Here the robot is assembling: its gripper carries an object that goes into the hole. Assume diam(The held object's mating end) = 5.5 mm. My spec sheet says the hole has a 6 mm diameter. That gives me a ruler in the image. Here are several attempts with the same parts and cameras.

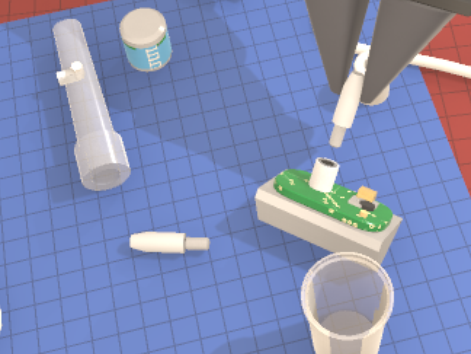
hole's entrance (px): (327,162)
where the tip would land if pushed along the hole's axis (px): (328,164)

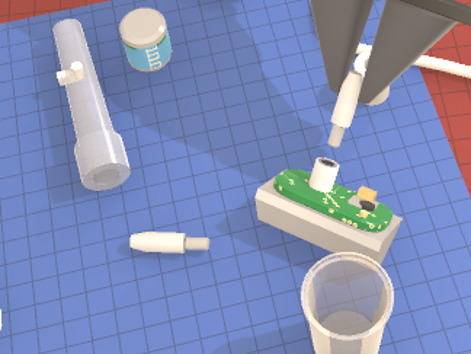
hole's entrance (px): (327,162)
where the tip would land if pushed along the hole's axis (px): (327,162)
